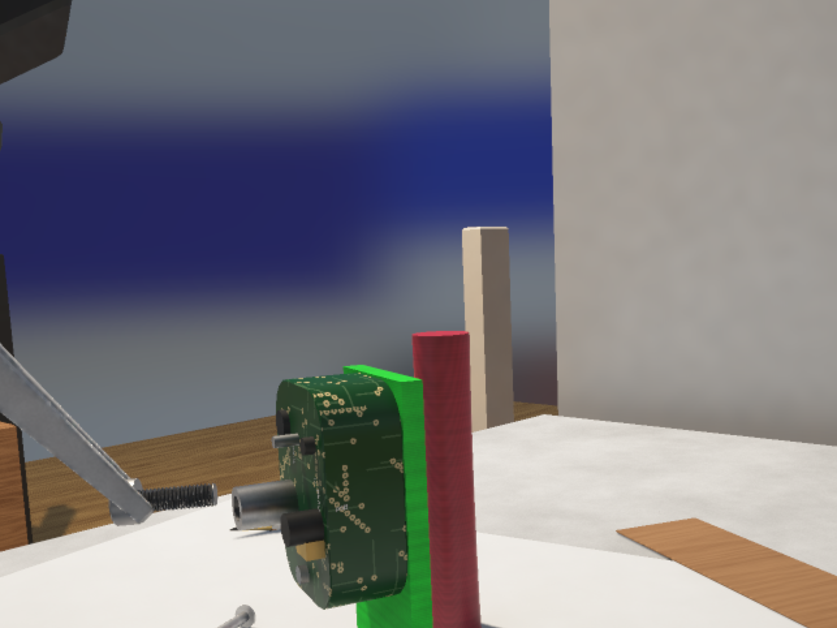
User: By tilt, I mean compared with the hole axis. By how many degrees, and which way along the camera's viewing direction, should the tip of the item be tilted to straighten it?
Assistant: 21° away from the camera
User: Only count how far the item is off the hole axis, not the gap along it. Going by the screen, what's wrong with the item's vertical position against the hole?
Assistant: It's high
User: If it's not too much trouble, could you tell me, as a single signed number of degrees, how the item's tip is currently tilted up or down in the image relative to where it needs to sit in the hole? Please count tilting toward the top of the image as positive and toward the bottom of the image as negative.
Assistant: -4°
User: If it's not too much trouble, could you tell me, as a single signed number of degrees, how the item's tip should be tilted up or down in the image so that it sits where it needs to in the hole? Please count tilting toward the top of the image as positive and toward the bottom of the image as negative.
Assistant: +4°
